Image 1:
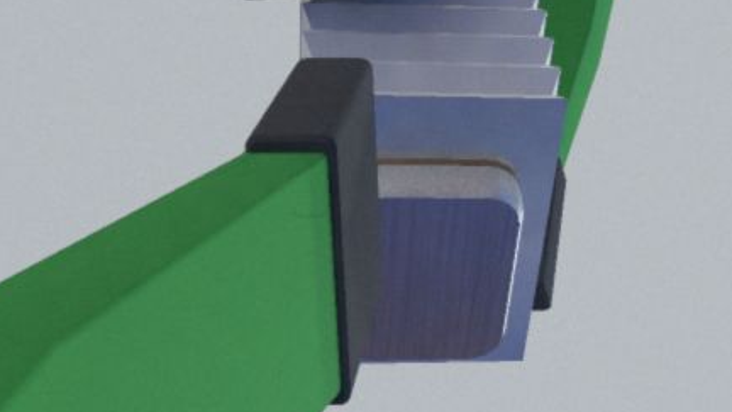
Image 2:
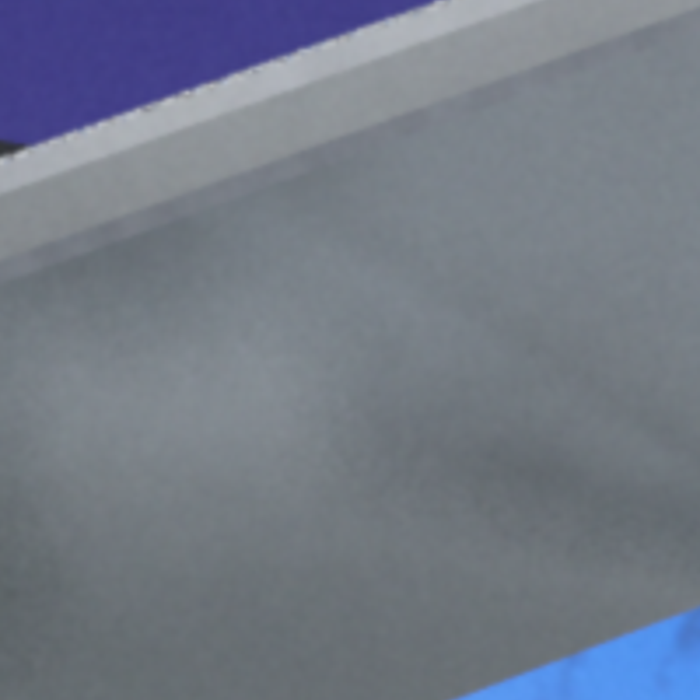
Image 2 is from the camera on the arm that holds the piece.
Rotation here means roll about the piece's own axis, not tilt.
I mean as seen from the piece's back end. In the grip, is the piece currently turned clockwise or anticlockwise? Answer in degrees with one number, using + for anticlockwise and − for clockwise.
20

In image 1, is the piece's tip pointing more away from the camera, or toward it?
Toward
